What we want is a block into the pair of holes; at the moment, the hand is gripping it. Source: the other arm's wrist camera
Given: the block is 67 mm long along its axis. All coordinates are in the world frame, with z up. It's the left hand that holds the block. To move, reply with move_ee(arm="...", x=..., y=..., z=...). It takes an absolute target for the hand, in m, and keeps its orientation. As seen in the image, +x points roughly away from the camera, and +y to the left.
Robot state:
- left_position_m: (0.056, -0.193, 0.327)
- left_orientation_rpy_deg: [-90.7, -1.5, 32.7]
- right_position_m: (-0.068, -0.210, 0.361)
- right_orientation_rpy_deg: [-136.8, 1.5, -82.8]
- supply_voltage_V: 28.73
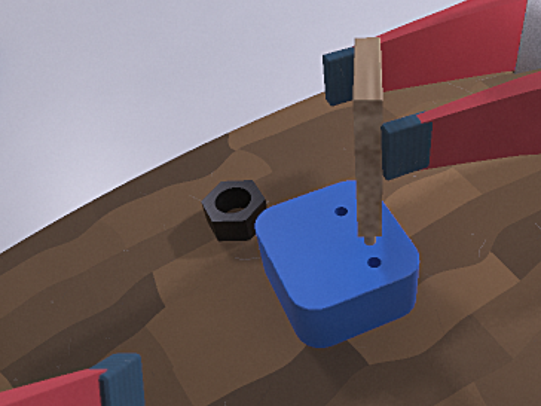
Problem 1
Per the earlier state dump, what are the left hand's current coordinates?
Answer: (0.056, -0.193, 0.327)
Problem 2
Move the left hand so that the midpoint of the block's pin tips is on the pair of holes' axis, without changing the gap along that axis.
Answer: move_ee(arm="left", x=0.049, y=-0.189, z=0.327)
